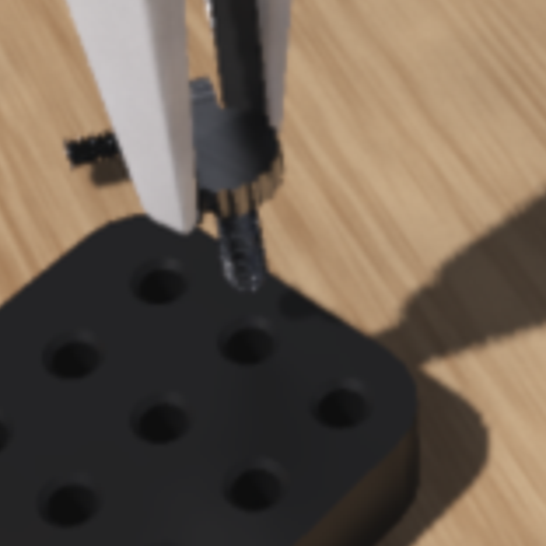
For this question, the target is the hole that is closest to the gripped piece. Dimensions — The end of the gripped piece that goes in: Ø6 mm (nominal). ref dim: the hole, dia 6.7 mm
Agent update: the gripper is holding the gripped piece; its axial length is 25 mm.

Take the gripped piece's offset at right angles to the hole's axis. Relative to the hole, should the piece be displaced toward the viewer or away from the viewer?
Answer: Toward the viewer
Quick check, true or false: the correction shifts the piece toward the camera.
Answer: True
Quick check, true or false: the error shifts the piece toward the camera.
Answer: False
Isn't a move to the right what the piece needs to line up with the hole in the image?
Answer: No
